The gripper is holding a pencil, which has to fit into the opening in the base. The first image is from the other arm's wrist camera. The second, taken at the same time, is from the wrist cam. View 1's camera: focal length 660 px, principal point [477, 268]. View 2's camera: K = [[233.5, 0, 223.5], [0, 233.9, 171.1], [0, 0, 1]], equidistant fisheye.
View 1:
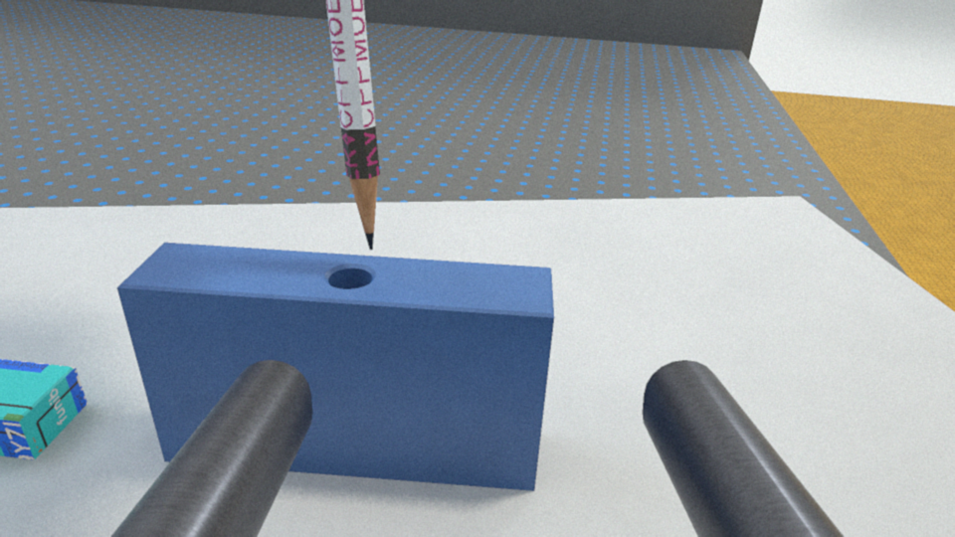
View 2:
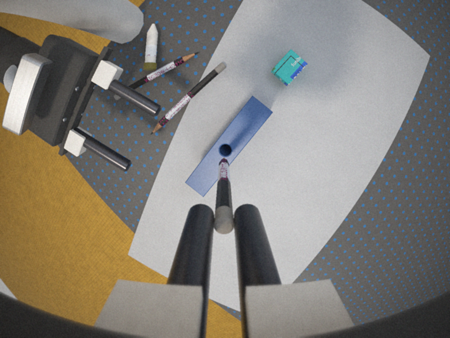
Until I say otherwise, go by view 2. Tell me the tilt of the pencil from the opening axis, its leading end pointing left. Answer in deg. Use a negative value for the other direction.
8.5

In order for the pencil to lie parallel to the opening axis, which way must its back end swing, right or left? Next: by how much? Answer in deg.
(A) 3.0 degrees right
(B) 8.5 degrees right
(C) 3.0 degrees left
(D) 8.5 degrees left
D

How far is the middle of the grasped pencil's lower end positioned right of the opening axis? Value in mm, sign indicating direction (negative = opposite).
0

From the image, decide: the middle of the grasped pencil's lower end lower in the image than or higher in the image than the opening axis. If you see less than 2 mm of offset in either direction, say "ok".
Lower

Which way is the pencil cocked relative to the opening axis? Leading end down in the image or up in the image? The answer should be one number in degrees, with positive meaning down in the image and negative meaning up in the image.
-0.5
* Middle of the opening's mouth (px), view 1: [350, 275]
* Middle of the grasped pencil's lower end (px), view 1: [371, 249]
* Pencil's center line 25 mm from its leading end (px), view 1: [361, 161]
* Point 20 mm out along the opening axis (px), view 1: [345, 210]
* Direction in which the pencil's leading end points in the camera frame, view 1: [0.04, 0.92, 0.38]
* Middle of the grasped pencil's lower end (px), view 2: [224, 157]
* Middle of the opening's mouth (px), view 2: [225, 150]
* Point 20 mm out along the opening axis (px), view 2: [222, 154]
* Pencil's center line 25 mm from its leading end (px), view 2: [224, 164]
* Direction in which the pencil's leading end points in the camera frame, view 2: [0.00, -0.28, 0.96]
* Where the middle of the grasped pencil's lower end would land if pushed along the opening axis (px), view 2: [224, 156]
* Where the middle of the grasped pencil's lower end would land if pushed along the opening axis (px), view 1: [372, 270]
